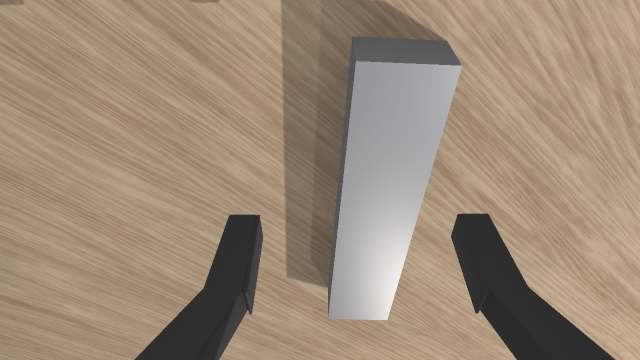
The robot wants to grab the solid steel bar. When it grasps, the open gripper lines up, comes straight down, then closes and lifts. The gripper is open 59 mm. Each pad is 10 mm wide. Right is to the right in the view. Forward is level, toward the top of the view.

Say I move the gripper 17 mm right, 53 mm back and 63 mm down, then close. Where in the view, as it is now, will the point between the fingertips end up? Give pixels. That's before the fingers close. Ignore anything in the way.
(375, 204)

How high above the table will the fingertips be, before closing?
9 mm

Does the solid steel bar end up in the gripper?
Yes

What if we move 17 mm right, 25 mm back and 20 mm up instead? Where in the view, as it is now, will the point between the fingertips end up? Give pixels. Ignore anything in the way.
(411, 329)

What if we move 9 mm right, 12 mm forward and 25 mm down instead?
(380, 144)

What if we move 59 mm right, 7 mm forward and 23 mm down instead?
(528, 161)

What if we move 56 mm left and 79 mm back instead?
(219, 348)

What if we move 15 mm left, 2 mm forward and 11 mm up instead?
(306, 249)

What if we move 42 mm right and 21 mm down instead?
(473, 180)

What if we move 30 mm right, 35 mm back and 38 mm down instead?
(415, 214)

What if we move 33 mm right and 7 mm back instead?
(458, 241)
